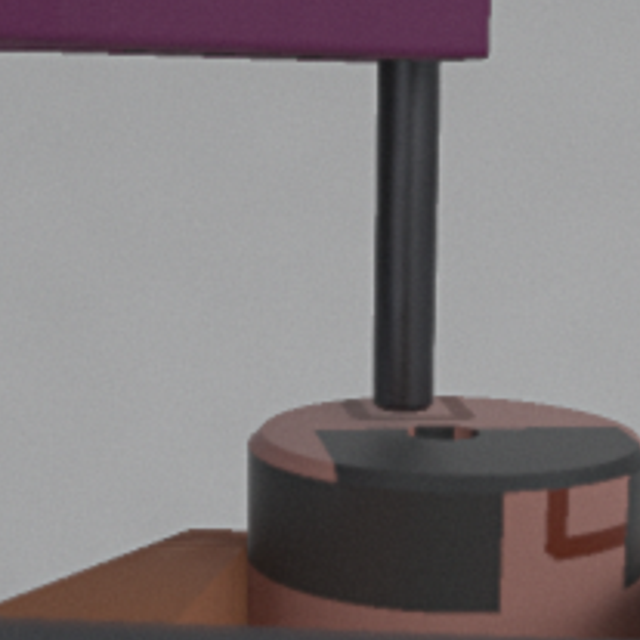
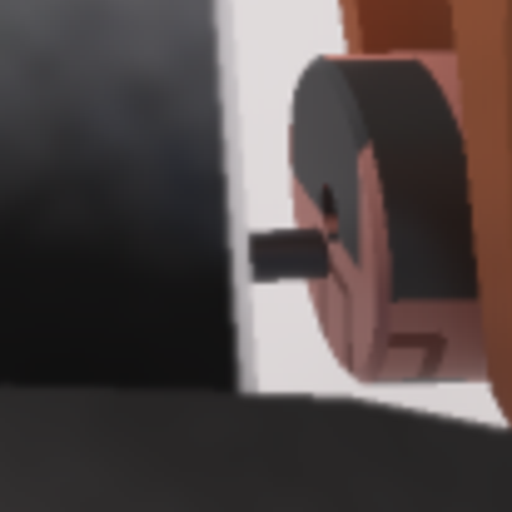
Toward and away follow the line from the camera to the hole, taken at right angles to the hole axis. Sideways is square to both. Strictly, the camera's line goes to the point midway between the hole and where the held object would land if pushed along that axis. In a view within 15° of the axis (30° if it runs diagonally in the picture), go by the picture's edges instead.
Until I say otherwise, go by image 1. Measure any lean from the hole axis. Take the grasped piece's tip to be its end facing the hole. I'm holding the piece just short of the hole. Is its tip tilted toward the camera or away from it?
Toward the camera.

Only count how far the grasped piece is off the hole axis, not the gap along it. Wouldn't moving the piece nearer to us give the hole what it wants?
Yes

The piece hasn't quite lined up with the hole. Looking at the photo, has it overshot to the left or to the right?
It has overshot to the left.

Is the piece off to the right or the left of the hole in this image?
The left

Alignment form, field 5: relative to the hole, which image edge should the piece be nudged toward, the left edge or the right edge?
Right edge
